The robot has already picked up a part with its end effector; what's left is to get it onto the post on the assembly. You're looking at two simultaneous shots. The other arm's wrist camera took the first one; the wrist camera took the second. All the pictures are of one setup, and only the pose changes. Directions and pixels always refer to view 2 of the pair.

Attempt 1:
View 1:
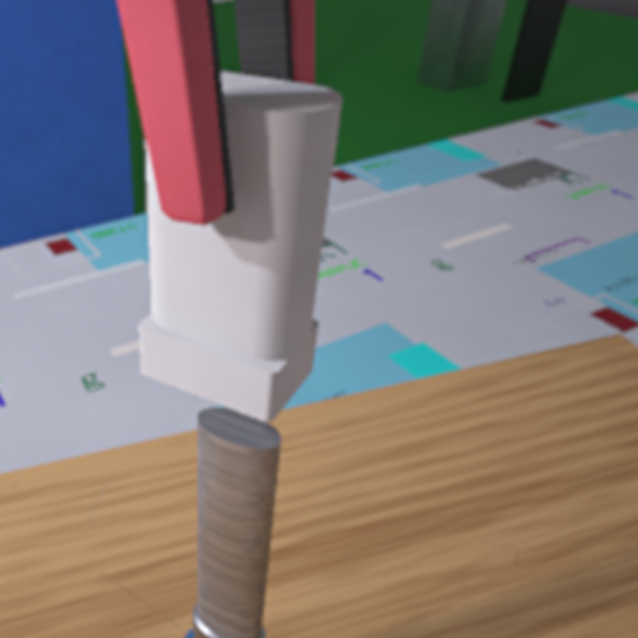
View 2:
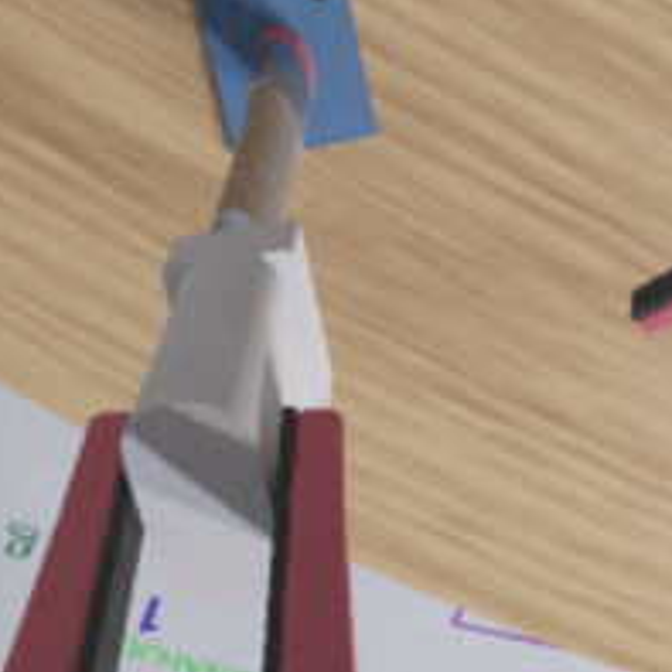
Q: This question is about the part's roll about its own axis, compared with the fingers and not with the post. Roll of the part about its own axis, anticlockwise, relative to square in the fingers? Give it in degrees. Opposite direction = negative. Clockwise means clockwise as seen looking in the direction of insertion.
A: +6.6

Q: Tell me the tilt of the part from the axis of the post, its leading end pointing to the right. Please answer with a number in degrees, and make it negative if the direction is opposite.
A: +1.3

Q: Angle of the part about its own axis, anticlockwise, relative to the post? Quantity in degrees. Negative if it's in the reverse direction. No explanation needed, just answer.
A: -2.2

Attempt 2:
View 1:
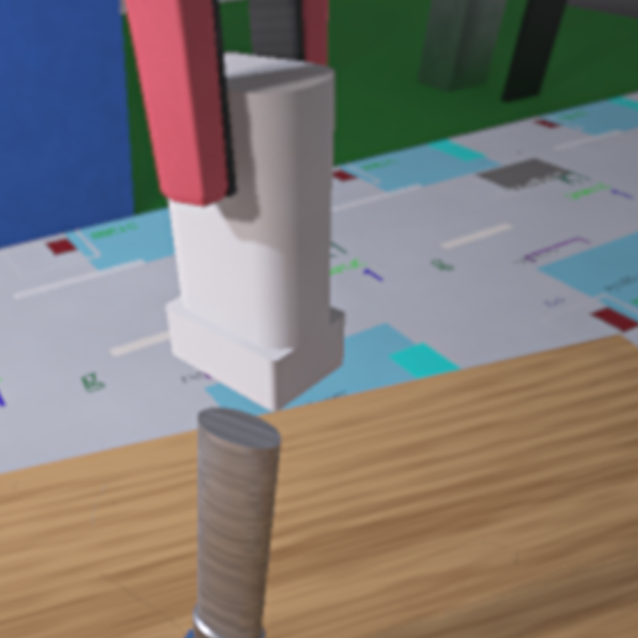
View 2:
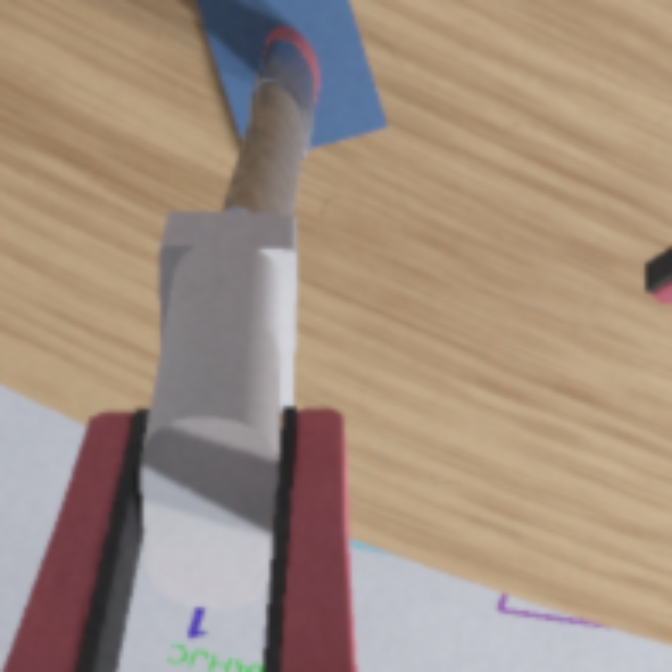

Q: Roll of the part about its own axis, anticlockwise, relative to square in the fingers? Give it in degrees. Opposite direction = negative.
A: -6.2

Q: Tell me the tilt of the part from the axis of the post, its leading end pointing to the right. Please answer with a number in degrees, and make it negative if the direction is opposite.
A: -4.0

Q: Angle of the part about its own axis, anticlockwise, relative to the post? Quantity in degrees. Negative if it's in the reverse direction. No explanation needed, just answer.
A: -19.1

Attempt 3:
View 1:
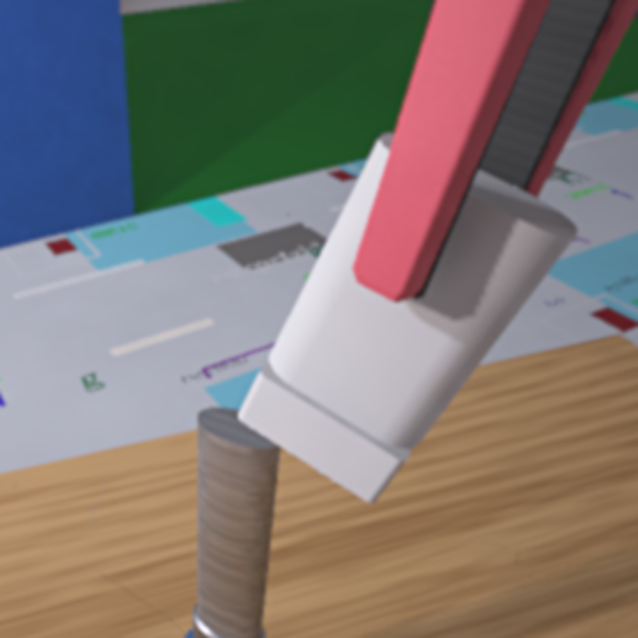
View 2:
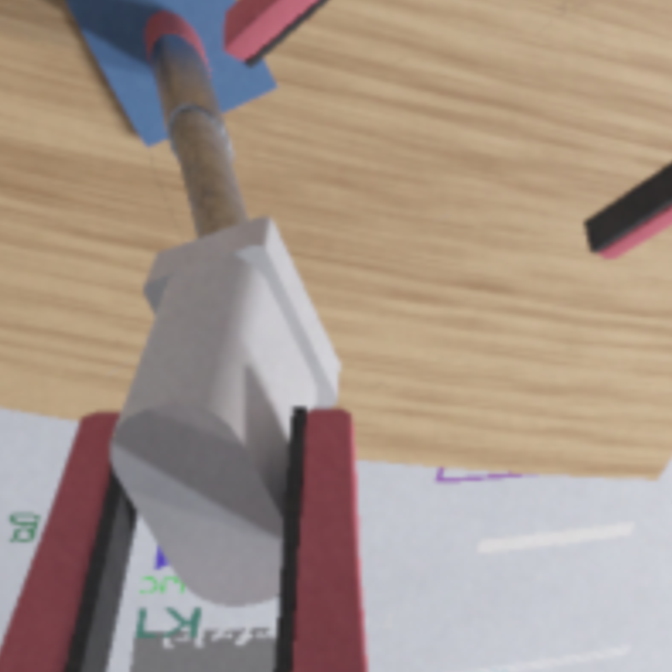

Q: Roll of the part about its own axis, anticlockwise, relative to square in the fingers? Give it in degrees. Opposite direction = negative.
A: +18.6

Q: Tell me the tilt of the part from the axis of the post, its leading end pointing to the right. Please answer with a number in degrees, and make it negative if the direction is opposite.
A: +12.1

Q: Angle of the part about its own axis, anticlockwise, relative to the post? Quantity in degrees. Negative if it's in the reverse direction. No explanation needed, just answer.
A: -0.4

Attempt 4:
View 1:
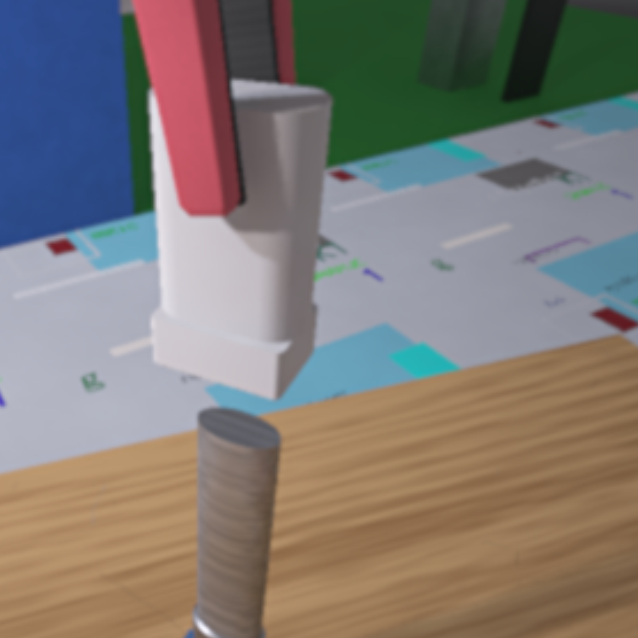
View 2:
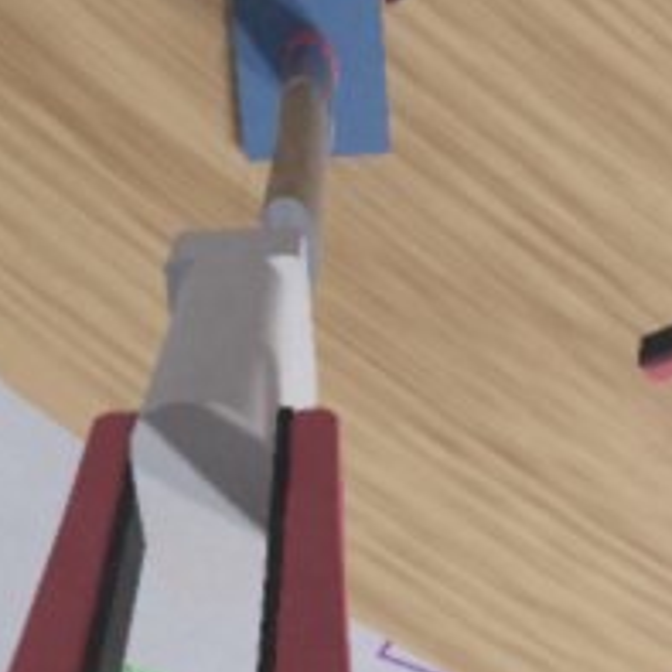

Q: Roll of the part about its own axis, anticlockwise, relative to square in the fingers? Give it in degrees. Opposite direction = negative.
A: 0.0

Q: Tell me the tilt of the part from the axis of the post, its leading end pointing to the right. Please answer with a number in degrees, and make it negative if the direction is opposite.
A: +0.4

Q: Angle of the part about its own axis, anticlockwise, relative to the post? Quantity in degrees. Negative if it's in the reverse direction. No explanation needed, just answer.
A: 0.0

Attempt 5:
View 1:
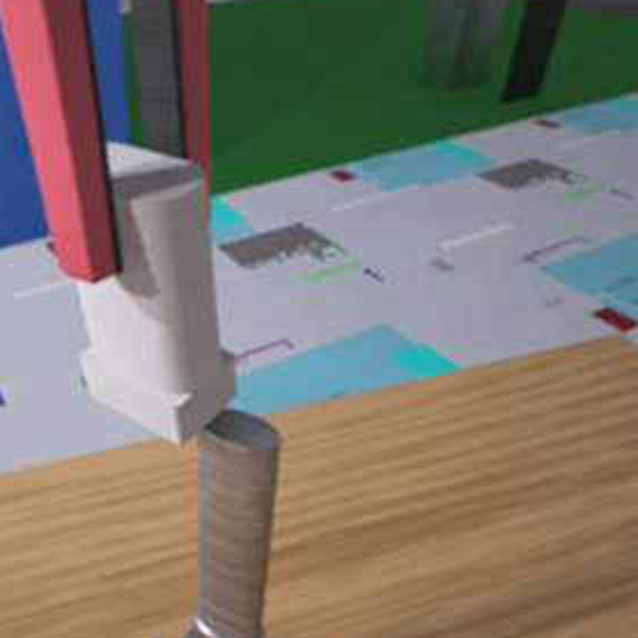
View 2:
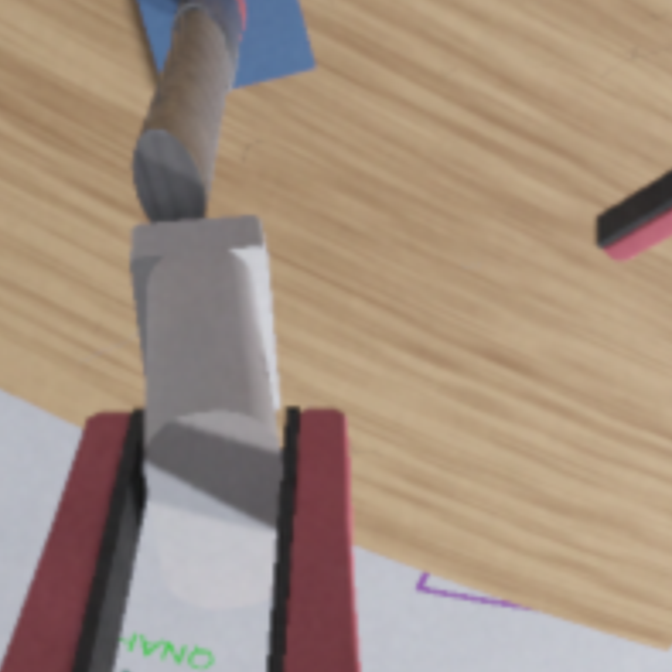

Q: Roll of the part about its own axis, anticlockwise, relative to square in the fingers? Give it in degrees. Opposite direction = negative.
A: -1.0

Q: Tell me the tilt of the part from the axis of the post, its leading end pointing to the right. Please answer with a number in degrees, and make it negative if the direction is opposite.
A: -5.6

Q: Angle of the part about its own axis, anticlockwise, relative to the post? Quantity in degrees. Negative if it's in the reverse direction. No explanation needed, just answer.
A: -10.9
